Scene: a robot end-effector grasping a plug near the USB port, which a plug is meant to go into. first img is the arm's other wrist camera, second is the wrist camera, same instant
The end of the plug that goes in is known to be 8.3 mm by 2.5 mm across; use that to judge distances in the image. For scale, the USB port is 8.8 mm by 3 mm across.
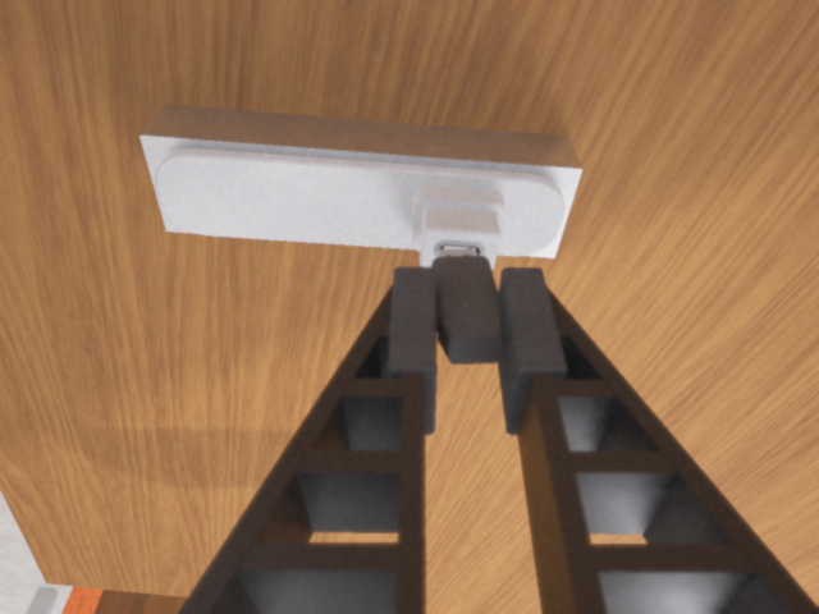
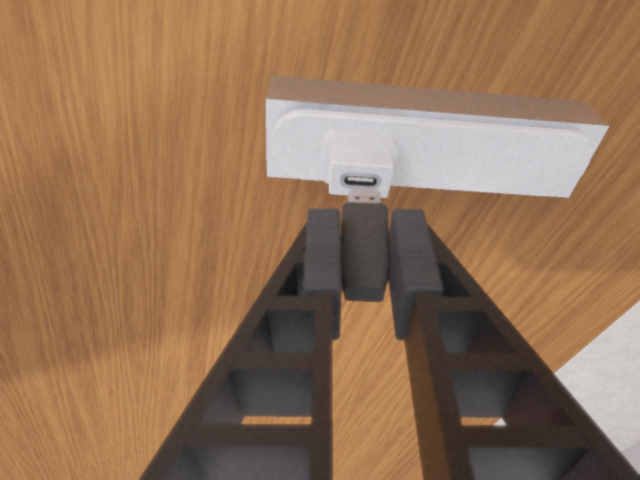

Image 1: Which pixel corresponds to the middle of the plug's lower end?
(456, 253)
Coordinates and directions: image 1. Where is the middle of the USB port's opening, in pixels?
(459, 250)
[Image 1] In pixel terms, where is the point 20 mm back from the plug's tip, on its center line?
(467, 310)
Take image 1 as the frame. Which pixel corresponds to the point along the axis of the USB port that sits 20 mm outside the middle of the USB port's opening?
(464, 317)
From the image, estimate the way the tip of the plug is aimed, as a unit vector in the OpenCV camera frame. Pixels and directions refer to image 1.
[-0.04, -0.58, 0.81]
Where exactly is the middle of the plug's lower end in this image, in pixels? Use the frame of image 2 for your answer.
(364, 192)
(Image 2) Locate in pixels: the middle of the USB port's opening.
(360, 181)
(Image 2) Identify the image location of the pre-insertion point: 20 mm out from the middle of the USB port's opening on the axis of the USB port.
(365, 231)
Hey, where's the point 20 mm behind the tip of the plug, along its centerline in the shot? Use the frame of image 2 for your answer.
(364, 253)
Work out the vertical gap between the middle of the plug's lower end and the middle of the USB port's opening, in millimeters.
2.8
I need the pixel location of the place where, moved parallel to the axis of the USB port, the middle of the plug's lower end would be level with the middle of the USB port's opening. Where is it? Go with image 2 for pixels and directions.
(363, 186)
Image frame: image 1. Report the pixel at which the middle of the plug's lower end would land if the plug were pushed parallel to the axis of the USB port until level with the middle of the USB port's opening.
(455, 244)
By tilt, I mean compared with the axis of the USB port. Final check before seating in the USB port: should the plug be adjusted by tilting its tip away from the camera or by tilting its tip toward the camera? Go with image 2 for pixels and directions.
It should be adjusted by tilting its tip 8° away from the camera.
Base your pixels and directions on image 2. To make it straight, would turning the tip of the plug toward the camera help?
No
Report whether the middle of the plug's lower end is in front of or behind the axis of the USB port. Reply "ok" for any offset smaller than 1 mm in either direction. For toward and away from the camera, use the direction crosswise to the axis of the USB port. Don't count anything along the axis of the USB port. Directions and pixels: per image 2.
behind
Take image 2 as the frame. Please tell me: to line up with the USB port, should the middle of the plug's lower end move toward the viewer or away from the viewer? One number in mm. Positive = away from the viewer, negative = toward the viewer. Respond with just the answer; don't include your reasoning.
-1.7
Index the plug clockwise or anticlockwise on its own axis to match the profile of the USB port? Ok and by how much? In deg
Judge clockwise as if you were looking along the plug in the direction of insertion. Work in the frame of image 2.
5° clockwise
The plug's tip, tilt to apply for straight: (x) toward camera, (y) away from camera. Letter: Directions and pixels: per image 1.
x
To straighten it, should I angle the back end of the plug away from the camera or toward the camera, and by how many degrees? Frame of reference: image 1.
Away from the camera, 8 degrees
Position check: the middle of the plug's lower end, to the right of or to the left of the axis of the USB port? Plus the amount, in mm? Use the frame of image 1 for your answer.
0.7 mm left
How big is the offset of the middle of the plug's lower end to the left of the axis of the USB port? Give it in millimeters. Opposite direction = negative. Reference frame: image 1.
0.7
